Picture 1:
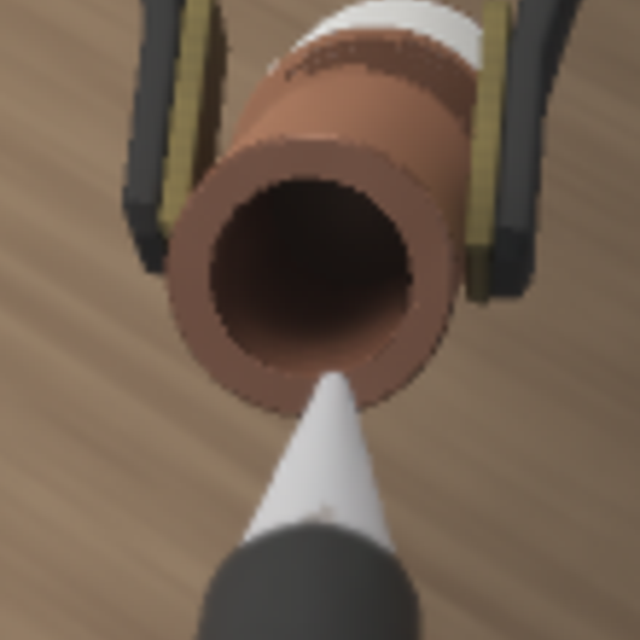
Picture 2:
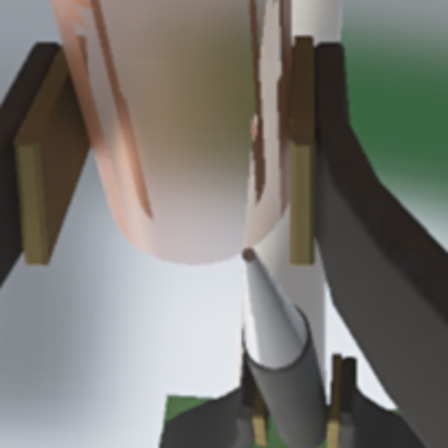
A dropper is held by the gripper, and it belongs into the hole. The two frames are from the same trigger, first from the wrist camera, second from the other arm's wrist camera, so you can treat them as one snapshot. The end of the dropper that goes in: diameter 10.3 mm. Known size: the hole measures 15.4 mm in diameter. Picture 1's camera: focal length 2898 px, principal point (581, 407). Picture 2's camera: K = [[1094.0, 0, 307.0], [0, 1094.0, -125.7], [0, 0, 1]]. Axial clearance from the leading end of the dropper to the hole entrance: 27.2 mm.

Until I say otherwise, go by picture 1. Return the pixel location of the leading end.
(334, 387)
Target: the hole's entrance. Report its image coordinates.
(310, 278)
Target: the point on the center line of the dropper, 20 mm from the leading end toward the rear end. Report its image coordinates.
(324, 489)
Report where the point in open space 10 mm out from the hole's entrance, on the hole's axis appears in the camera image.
(296, 301)
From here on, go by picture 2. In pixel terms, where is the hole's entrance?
(201, 175)
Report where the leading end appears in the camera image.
(248, 254)
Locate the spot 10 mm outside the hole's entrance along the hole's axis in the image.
(206, 214)
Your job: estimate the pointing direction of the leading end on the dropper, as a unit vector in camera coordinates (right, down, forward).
[-0.07, -0.61, -0.79]
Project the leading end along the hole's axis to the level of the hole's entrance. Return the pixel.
(239, 157)
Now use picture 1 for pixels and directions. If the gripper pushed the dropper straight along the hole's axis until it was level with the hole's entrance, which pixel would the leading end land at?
(368, 312)
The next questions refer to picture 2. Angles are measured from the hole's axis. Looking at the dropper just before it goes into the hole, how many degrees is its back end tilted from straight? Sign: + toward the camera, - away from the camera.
-5°
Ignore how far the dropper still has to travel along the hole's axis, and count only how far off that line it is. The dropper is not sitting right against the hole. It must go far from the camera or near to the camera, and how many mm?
Near to the camera, by 1.6 mm.
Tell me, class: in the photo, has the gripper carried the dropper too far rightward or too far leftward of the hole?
It has carried it too far rightward.
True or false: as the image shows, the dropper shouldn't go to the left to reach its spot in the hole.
False
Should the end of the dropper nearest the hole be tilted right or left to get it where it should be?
right
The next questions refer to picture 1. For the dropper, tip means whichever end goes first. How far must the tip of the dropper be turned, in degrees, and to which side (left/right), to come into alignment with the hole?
4 degrees, right
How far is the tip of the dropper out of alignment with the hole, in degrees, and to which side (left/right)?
4 degrees, left
